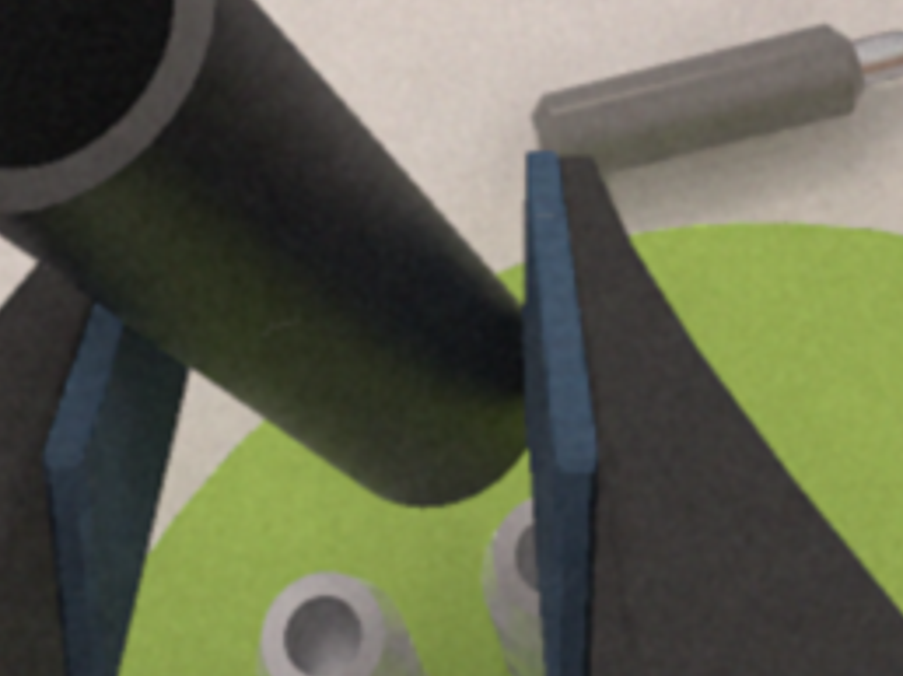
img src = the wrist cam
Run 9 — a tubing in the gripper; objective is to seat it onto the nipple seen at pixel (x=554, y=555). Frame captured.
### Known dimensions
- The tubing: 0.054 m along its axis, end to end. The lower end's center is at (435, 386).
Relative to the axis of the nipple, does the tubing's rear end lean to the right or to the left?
Left
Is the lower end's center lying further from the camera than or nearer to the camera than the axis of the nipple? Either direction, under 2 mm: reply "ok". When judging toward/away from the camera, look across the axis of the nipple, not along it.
Further
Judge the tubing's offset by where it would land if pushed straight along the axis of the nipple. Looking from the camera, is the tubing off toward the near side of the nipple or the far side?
Far side
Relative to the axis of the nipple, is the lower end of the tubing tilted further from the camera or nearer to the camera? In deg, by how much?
Further, 3 degrees
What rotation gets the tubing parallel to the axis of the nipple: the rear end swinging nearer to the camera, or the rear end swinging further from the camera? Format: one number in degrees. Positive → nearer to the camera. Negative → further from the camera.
-3
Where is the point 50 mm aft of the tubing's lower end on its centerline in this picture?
(94, 81)
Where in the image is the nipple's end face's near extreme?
(570, 617)
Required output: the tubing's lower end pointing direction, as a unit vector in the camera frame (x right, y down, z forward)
[0.36, 0.52, 0.77]
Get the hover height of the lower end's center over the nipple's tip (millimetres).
23.2 mm
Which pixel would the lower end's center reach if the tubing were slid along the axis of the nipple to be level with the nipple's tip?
(469, 503)
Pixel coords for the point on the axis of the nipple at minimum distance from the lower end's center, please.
(531, 443)
